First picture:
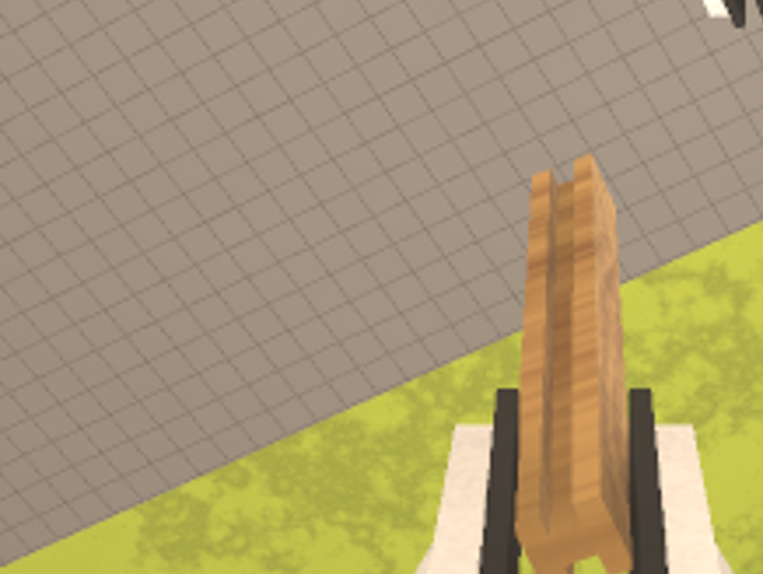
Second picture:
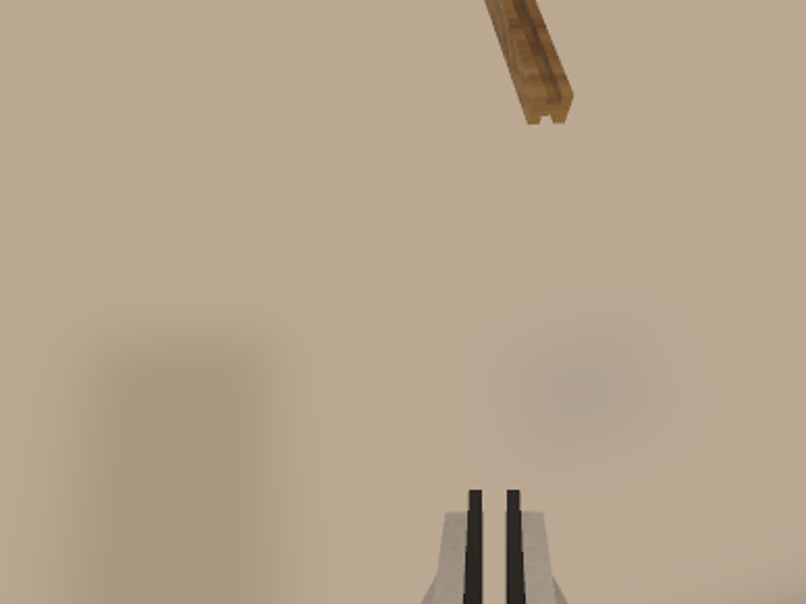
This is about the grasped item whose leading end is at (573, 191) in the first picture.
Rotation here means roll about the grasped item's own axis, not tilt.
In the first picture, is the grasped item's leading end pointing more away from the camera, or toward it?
Away
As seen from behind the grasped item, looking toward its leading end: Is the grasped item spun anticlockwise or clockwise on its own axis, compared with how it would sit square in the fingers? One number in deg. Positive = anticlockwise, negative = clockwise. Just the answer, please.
22
